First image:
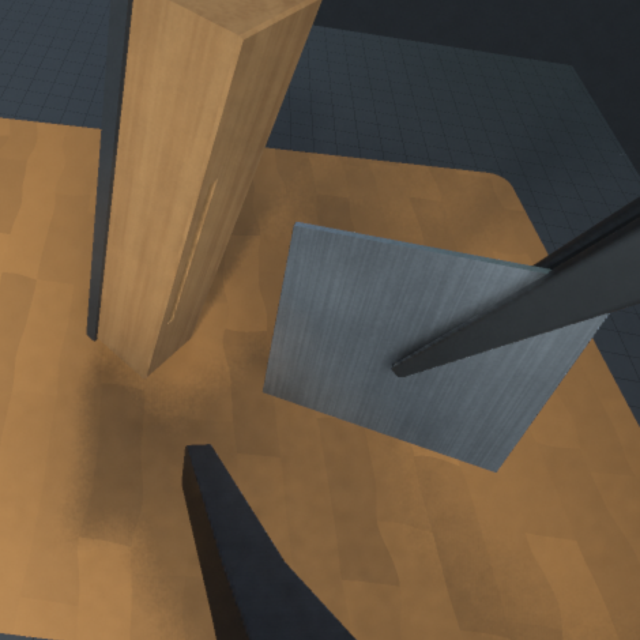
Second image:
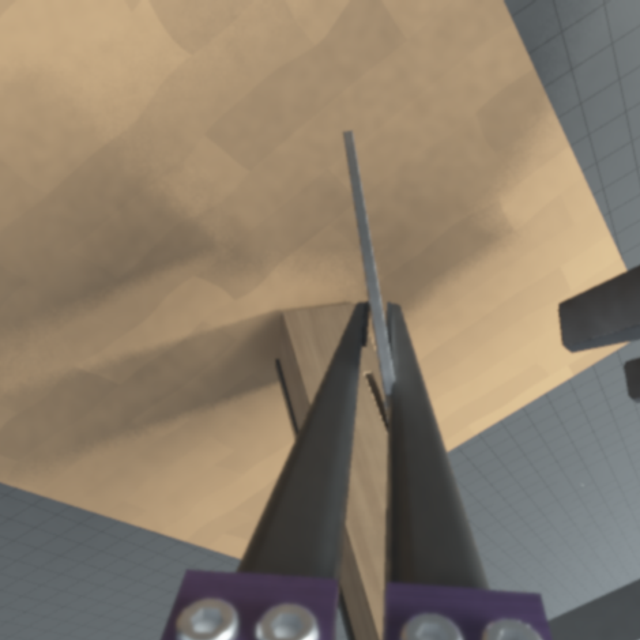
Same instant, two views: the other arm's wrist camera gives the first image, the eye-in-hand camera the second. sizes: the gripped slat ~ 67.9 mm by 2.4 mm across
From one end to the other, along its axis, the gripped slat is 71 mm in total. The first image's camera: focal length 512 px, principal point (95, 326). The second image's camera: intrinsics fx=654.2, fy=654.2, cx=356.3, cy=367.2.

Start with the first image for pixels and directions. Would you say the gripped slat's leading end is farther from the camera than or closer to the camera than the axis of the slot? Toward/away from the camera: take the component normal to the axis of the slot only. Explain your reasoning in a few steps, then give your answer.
The first image: leading end at (276, 317), slot at (188, 263)
The second image: leading end at (384, 377), slot at (395, 443)
Let g be the gap along the axis, d the offset away from the first image's camera, and s the offset downward in the first image
s ≈ -3.1 mm
In the first image it looks 33.2 mm out along the axis: 0.95 g + 0.31 d = 33.2
In the second image it looks -8.1 mm across the axis (right is positive): -0.93 d + 0.36 s = -8.1
Solving: g = 32.5 mm, d = 7.5 mm
Answer: Farther
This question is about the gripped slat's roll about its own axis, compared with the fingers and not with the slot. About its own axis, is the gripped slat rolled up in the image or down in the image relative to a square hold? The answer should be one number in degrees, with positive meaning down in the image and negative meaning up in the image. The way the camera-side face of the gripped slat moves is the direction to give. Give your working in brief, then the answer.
Across its leading end, its midline runs from (263, 389) to (294, 225)
Square in the fingers, that would run from (257, 399) to (300, 217)
So it's rolled about 11° down in the image
Answer: 11
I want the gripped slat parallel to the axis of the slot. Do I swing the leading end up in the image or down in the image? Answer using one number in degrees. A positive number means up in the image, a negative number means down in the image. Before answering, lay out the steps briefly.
Leading end at (276, 317)
50 mm back along its center line: (456, 366)
If it were straight, that would be at (420, 423)
The difference has a component of 67.4 px up in the image
At about 3.69 px/mm, that's 67.4 / 3.69 = 18.3 mm
Its rear end leans asin(18.3 / 50) = 21° that way, so its leading end points down in the image
Answer: 21
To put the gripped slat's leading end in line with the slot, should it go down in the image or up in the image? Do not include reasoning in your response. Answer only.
Down
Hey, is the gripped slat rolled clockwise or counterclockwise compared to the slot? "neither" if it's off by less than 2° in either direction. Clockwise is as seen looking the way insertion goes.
Clockwise
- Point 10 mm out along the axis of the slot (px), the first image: (211, 281)
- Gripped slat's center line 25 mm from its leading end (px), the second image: (379, 342)
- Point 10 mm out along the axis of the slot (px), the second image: (399, 426)
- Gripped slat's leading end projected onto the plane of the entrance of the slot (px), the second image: (372, 438)
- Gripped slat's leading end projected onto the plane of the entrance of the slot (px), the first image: (199, 260)
